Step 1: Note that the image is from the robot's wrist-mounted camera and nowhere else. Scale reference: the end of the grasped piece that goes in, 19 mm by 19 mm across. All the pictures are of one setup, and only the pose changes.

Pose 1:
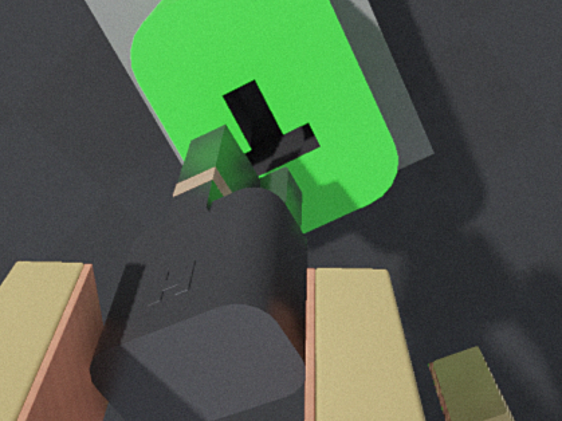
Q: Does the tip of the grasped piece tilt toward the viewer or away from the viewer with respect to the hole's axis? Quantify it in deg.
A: Toward, 10 degrees

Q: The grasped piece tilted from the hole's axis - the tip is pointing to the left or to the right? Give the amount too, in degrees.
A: Right, 4 degrees

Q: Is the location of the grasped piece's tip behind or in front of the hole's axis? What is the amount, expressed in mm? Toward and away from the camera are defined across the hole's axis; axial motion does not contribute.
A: Behind, 2.8 mm

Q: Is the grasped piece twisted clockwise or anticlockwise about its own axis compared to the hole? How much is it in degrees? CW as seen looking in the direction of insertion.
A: Anticlockwise, 1 degree

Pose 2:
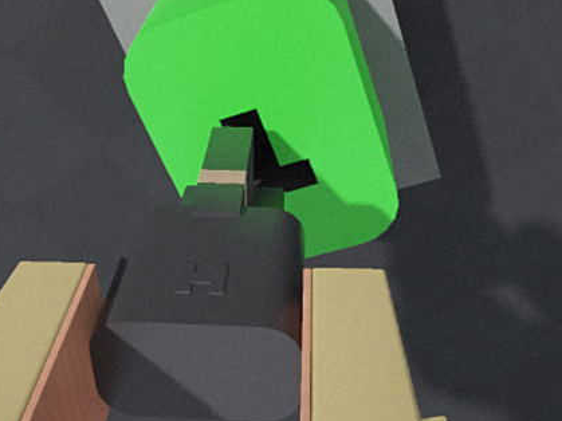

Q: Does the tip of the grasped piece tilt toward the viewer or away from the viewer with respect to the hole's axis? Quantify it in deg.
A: 0 degrees

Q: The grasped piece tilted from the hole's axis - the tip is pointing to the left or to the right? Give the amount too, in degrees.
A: 0 degrees

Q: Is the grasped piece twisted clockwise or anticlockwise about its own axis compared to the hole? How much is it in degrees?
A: Clockwise, 20 degrees
